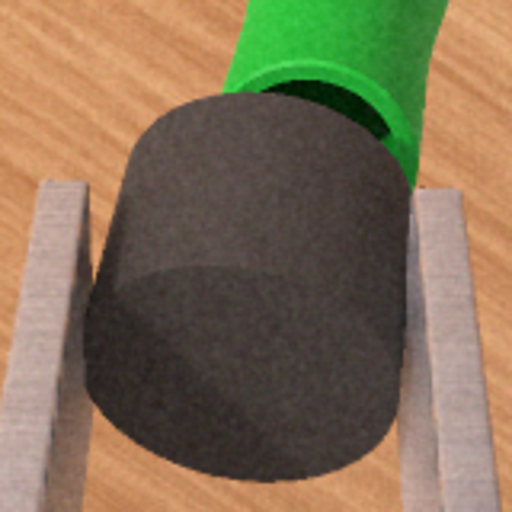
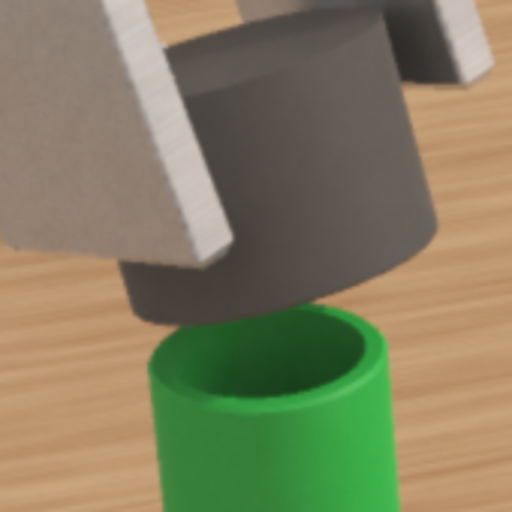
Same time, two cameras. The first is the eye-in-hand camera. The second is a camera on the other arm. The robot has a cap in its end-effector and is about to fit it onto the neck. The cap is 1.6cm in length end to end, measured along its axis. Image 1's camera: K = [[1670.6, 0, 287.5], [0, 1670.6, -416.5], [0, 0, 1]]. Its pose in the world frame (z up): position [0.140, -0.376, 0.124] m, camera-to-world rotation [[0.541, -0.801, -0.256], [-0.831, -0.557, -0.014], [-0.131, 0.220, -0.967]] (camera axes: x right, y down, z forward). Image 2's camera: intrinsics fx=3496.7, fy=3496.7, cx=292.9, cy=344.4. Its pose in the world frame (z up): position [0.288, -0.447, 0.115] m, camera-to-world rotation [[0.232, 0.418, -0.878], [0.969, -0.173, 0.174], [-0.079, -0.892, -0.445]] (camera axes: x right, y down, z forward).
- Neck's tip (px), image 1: (311, 159)
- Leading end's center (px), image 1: (268, 197)
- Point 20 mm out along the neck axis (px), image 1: (277, 319)
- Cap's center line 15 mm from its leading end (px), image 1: (238, 367)
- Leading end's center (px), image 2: (285, 269)
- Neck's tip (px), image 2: (267, 352)
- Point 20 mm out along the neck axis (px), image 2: (243, 92)
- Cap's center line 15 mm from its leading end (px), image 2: (228, 68)
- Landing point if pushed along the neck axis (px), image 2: (291, 338)
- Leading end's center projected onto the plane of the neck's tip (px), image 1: (278, 158)

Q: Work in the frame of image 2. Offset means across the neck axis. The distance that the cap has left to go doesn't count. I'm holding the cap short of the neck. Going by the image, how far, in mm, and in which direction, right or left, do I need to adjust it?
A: 1.8 mm, left

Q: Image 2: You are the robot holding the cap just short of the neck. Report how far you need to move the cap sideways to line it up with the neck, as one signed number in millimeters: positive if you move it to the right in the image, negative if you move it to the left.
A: -1.8 mm

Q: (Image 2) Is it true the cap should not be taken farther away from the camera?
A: Yes

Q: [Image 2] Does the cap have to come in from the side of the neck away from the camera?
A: Yes

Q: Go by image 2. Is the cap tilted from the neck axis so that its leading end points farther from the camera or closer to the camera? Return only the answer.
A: Closer

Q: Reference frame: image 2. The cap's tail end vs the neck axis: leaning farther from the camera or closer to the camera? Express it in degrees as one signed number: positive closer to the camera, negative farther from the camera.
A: -11

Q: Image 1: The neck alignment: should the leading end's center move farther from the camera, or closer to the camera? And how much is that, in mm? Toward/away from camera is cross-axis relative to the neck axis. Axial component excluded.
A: Closer, 0.7 mm

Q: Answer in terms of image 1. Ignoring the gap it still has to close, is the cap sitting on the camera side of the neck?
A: No

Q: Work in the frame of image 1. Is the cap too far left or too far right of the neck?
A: left

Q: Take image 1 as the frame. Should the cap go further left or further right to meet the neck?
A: right
